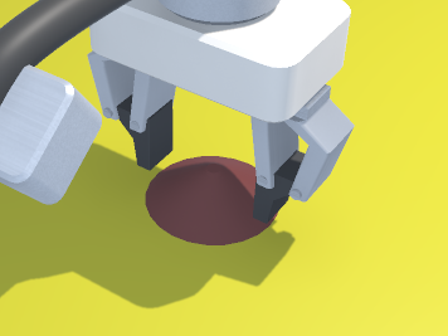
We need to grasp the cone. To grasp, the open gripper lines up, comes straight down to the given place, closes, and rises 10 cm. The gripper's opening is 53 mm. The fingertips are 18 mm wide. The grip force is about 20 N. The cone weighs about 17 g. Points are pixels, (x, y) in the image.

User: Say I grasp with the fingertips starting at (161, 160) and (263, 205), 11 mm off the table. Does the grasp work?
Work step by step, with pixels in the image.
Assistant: Way in: clear.
The fingers overlap it by 6 mm from their tips.
They meet a corner or a slope.
That's too steep for friction to hold.
Answer: No.
